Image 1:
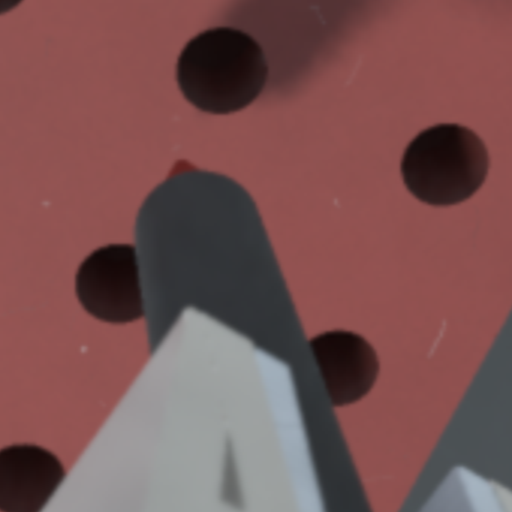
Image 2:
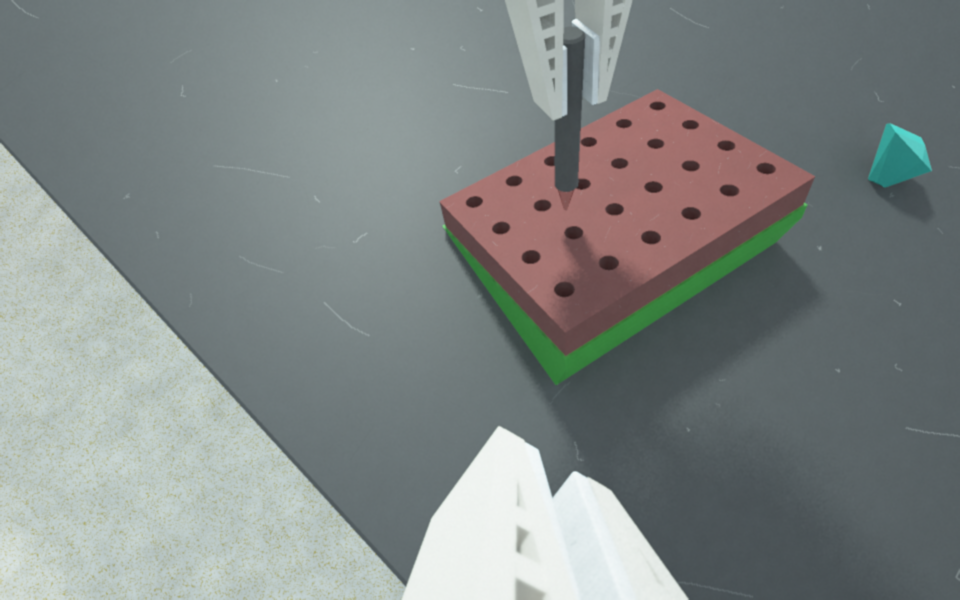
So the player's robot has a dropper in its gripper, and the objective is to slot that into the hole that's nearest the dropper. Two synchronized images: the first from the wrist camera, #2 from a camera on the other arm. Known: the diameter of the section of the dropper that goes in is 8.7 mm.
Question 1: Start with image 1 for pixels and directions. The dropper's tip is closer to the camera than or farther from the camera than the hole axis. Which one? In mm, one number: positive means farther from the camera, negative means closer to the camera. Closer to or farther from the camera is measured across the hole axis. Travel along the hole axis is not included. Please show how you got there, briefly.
Image 1: tip at (181, 167), hole at (221, 71)
Image 2: tip at (565, 209), hole at (573, 232)
Let g be the gap along the axis, d the offset away from image 1's camera, and s the offset to the right in image 1
s ≈ -5.6 mm
In image 1 it looks 8.0 mm out along the axis: 0.32 g + 0.95 d + 0.06 s = 8.0
In image 2 it looks 11.3 mm out along the axis: 0.71 g + 0.2 d - 0.67 s = 11.3
Solving: g = 9.0 mm, d = 5.7 mm
Final answer: 5.7

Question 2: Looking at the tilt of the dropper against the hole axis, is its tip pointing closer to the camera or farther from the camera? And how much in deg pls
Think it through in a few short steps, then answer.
If it were straight, the dropper would be seen about 22° from end-on
It's seen about 20° from end-on
Its rear end leans 22 - 20 = 2° closer to the camera, so its tip points farther from the camera
Final answer: 2 deg farther

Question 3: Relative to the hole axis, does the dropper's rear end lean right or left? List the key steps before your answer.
Tip at (181, 167)
30 mm back along its center line: (215, 298)
If it were straight, that would be at (201, 317)
The difference has a component of 16.5 px right
At about 13.27 px/mm, that's 16.5 / 13.27 = 1.2 mm
Its rear end leans asin(1.2 / 30) = 2° that way, so its tip points left
Final answer: Right
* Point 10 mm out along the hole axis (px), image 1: (229, 104)
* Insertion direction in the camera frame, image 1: [-0.05, -0.27, 0.96]
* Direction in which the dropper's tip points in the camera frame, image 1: [-0.08, -0.22, 0.97]
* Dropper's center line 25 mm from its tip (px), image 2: (566, 169)
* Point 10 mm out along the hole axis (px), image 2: (573, 217)
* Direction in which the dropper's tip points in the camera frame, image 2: [0.10, 0.58, 0.81]
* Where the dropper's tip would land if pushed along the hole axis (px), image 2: (565, 222)
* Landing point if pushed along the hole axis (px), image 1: (177, 134)

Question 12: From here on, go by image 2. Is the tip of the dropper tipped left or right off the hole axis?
Left

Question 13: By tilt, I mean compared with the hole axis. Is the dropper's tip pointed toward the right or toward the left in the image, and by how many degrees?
Toward the left, 2°

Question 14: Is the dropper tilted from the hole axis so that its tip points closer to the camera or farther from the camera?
Farther

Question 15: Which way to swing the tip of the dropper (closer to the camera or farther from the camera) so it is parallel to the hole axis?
Closer
